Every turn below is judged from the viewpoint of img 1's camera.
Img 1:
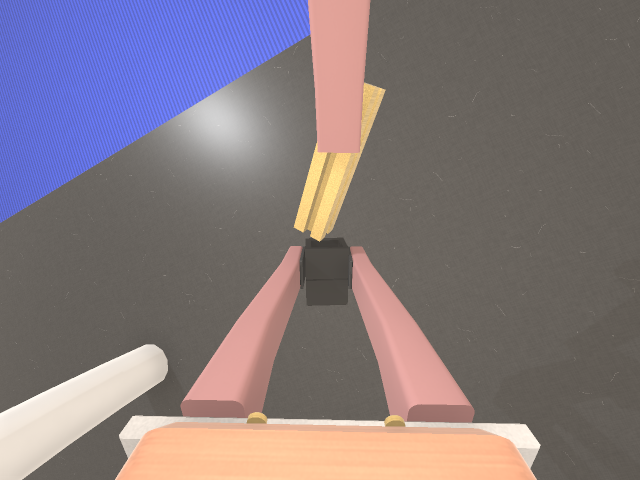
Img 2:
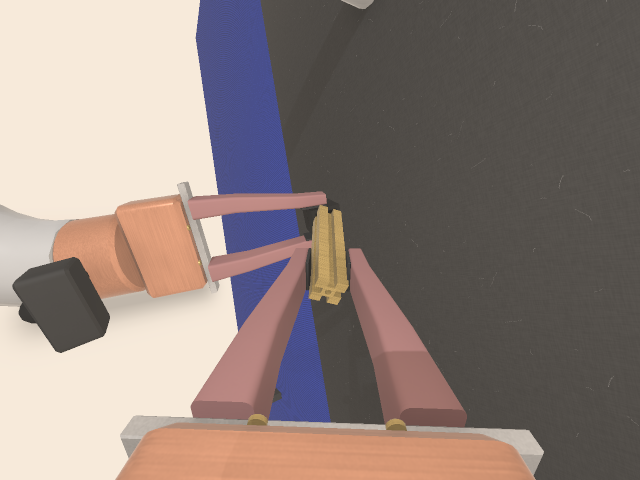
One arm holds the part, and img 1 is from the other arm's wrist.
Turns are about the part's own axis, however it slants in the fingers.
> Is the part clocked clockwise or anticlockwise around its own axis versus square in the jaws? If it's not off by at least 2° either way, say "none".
clockwise
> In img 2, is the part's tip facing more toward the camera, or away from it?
away
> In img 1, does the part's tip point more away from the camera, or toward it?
away
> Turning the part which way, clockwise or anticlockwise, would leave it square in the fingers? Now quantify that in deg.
anticlockwise, 19°
